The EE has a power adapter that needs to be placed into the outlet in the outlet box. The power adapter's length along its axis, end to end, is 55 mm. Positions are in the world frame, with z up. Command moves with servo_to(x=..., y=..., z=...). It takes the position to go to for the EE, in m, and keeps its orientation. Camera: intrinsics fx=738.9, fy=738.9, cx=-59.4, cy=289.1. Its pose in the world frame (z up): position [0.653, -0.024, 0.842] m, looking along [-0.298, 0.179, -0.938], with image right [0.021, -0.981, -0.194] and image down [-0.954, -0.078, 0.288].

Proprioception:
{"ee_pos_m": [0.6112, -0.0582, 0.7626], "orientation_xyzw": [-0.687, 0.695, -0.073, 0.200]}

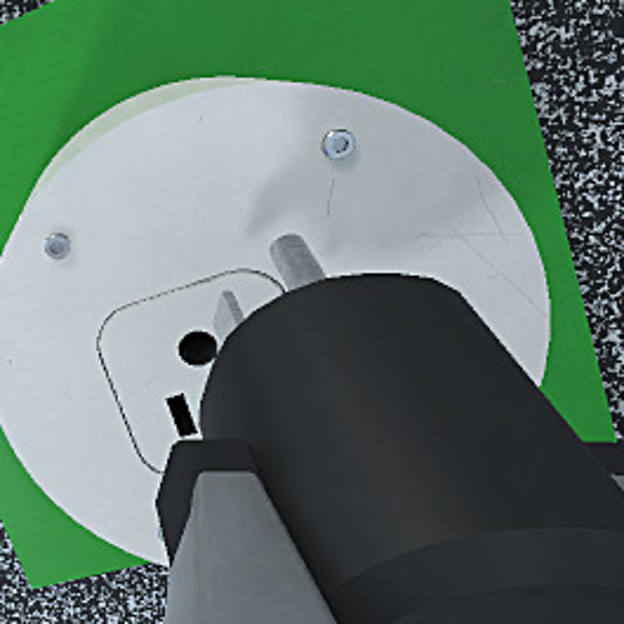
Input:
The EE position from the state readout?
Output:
[0.6112, -0.0582, 0.7626]
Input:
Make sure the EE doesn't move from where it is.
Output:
servo_to(x=0.6112, y=-0.0582, z=0.7626)
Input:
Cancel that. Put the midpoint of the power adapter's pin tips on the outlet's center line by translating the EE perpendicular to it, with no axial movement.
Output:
servo_to(x=0.5896, y=-0.0536, z=0.7626)
